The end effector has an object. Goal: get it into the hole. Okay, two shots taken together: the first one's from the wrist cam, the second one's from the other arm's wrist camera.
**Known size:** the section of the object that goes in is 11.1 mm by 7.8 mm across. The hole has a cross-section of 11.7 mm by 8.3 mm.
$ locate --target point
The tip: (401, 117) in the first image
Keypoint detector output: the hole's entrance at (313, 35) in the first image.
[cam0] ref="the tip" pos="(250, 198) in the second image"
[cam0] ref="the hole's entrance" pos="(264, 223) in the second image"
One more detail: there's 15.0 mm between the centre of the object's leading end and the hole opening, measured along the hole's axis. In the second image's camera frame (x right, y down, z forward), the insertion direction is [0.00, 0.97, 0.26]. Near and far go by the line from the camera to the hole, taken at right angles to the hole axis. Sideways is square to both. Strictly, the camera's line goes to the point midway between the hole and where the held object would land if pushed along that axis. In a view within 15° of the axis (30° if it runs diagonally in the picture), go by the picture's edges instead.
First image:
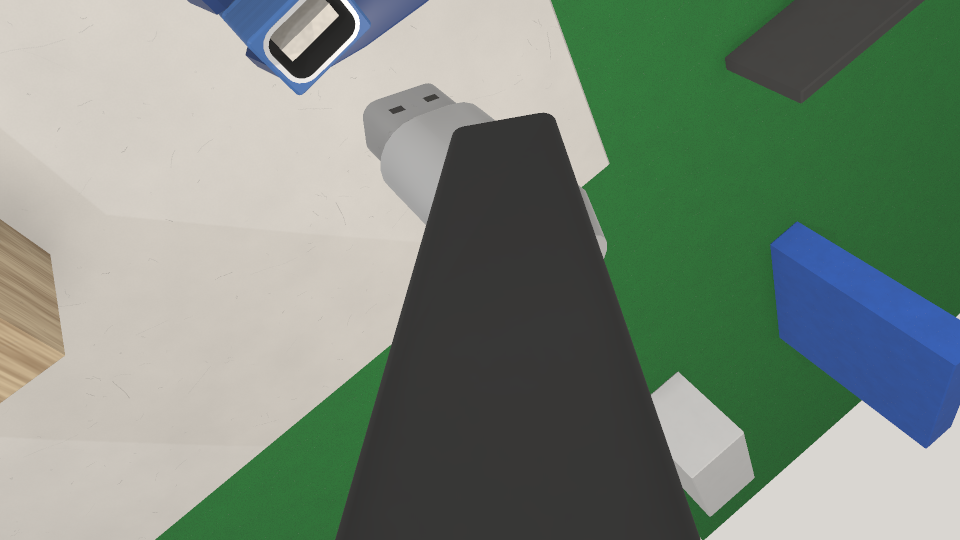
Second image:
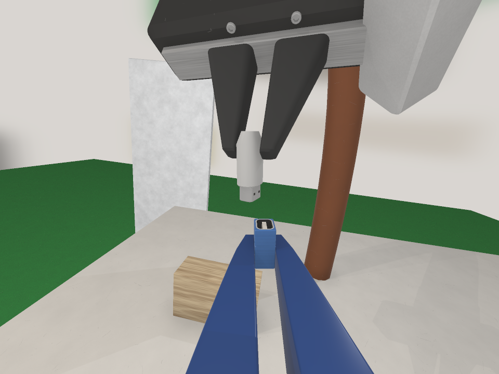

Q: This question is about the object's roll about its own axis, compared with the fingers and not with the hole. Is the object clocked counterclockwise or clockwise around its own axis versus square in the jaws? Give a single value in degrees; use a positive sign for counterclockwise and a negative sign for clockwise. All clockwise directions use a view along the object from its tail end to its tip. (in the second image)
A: -14.5
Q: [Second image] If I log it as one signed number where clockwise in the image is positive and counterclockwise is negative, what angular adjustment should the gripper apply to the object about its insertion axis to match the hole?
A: -30.8°
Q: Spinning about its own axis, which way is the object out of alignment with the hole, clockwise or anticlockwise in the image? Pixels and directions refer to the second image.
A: It's out clockwise.
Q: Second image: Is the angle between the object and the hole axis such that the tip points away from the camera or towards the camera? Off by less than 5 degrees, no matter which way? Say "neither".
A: neither
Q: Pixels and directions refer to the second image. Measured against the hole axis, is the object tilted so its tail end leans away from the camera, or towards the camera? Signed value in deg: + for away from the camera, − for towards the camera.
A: -0.9
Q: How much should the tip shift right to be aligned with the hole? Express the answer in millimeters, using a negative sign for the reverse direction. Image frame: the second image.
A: 8
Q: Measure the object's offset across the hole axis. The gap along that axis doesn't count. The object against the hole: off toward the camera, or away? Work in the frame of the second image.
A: toward the camera
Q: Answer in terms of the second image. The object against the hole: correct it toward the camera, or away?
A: away
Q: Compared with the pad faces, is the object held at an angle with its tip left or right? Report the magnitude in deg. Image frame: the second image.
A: left, 0.2 degrees
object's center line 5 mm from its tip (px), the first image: (421, 135)
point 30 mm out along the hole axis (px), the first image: (428, 143)
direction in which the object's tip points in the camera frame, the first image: [-0.57, -0.59, 0.57]
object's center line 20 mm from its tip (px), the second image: (250, 160)
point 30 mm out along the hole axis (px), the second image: (265, 170)
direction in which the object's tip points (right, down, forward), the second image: [0.00, 0.96, 0.27]
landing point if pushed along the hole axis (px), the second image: (250, 224)
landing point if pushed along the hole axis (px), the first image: (350, 69)
